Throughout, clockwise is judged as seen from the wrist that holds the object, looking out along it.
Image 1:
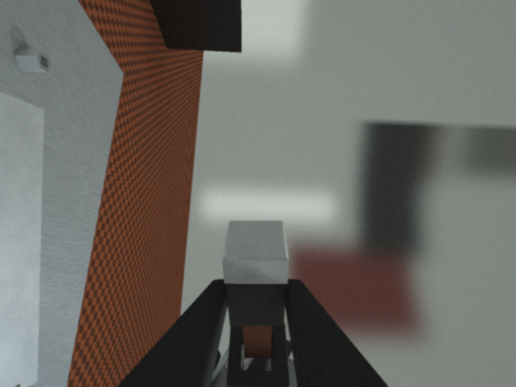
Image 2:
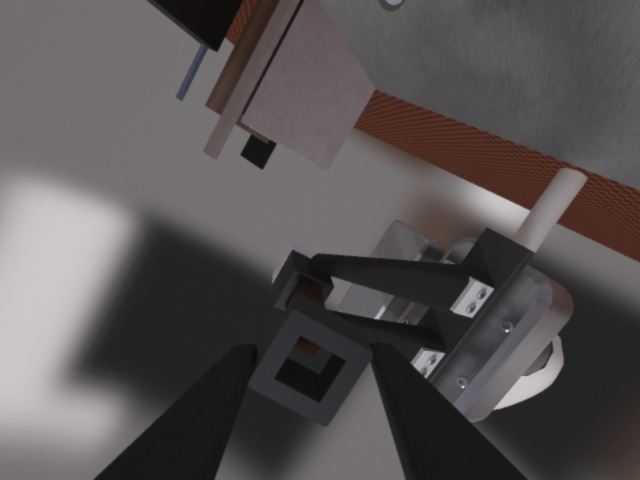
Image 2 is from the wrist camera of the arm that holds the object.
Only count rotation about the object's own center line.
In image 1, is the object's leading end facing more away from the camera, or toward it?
toward

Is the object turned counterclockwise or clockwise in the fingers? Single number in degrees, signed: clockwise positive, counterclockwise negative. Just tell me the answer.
30.9

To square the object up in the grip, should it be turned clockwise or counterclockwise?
counterclockwise
